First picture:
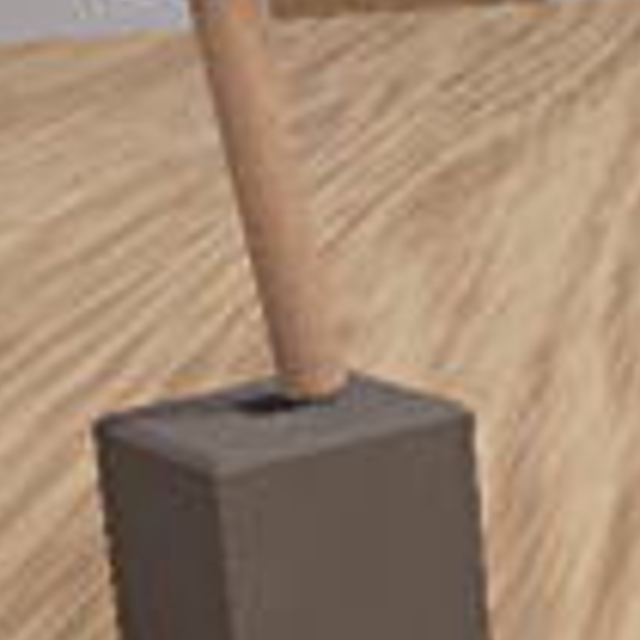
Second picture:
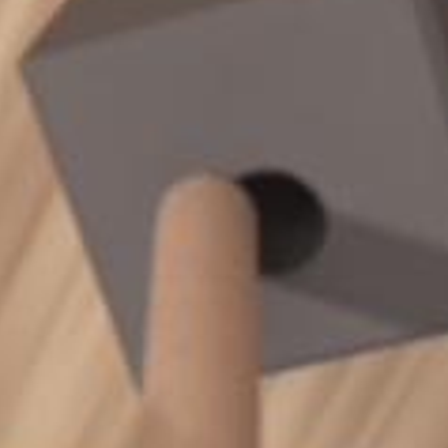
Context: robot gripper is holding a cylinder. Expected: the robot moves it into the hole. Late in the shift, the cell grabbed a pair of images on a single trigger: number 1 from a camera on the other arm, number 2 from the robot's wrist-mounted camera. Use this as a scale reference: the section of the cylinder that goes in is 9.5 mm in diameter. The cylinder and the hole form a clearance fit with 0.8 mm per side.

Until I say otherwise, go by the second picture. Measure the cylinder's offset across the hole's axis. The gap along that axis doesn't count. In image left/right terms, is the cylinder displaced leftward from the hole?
Yes

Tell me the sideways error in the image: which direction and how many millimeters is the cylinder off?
Left, 6.0 mm

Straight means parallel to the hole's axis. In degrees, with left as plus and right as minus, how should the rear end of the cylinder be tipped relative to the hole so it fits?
+7°

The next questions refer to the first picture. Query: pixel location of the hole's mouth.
(273, 403)

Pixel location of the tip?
(314, 387)

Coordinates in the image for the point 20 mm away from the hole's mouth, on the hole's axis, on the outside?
(258, 262)

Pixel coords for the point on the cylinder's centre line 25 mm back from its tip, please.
(274, 213)

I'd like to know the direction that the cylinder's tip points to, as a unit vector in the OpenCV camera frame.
[0.22, 0.92, 0.32]

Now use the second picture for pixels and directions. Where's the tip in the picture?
(206, 221)

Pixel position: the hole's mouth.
(270, 225)

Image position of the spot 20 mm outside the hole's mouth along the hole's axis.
(245, 307)

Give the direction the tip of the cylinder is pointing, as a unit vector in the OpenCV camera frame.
[-0.02, -0.44, 0.90]

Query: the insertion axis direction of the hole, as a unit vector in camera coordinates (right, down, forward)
[0.11, -0.43, 0.89]

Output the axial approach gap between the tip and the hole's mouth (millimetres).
1.6

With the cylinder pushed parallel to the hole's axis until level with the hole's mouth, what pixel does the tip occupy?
(208, 215)

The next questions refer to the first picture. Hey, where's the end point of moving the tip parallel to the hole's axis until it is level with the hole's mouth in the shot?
(315, 398)

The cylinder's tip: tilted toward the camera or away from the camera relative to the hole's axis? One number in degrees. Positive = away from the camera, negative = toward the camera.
1
